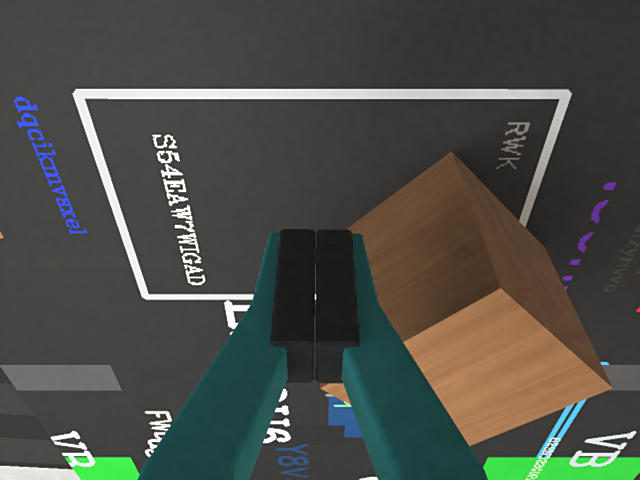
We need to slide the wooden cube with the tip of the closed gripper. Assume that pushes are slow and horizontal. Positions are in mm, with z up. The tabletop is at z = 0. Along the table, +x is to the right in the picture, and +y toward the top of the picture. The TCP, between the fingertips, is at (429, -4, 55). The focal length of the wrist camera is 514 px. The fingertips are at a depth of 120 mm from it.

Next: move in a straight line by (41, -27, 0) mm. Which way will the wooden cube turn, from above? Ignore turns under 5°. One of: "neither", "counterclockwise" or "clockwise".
clockwise

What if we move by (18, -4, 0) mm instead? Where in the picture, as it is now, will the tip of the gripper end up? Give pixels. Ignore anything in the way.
(391, 262)

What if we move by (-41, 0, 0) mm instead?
(141, 249)
